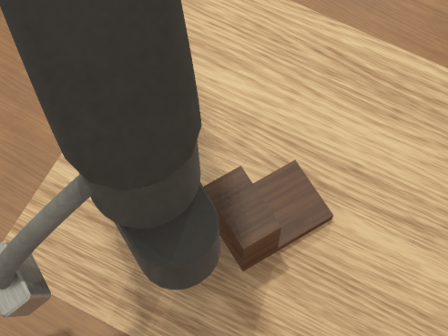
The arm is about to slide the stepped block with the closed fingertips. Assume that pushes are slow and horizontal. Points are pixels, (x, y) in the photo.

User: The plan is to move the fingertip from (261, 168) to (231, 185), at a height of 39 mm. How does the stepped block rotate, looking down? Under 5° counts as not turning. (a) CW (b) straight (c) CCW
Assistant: c
